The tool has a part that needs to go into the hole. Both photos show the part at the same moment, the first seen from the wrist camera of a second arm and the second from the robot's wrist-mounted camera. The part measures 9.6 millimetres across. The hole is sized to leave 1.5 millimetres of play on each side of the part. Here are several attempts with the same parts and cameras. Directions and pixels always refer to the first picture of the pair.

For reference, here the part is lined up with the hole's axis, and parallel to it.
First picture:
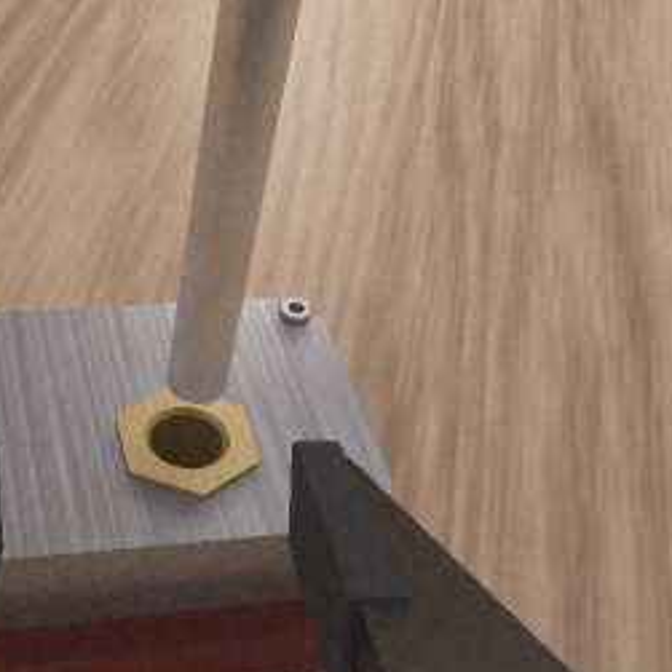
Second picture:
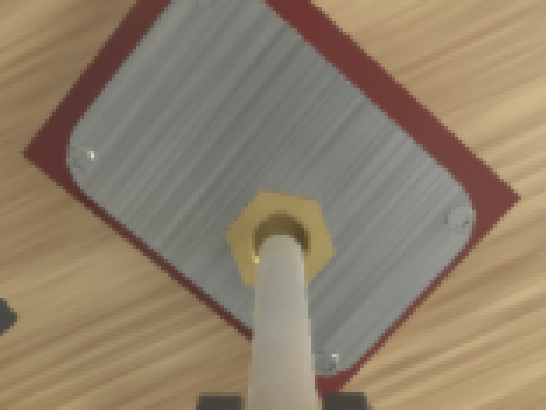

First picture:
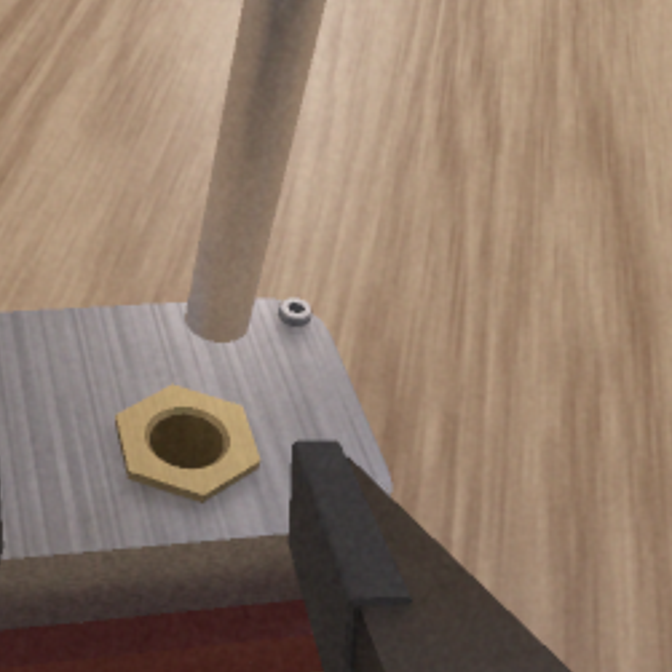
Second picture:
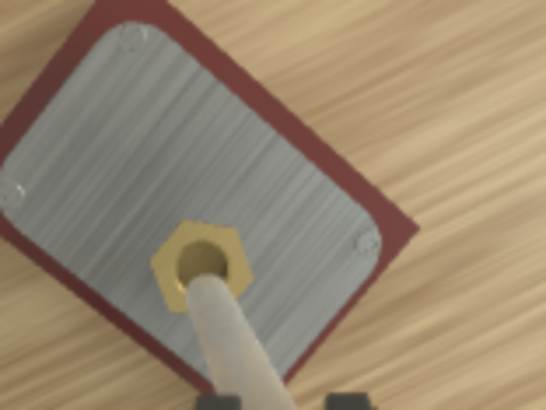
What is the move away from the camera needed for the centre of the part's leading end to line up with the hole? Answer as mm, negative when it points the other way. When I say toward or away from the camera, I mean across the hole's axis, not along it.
1.0

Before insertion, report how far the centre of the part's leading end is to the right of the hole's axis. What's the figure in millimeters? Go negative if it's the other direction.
1.5

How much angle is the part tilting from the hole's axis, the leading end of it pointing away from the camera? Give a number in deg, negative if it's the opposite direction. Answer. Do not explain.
-1

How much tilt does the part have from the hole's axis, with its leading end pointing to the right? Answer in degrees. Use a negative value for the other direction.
-2
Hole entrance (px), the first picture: (187,437)
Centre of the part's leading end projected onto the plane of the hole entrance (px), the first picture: (195,443)
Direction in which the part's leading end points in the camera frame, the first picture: [-0.12, 0.67, 0.73]
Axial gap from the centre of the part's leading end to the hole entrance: 26.5 mm
